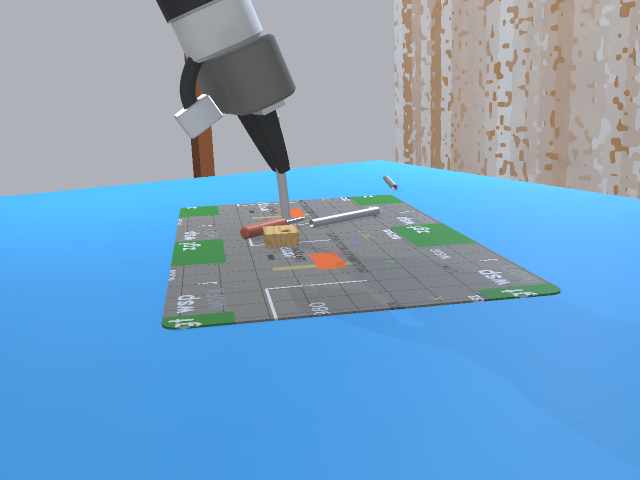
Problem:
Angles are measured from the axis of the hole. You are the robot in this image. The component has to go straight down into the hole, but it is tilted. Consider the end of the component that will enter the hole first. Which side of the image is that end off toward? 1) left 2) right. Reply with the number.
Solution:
2
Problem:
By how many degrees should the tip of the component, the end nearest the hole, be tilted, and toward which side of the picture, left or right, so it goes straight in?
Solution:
4° to the left
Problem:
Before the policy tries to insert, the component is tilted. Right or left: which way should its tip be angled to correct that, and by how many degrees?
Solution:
Left, 4 degrees
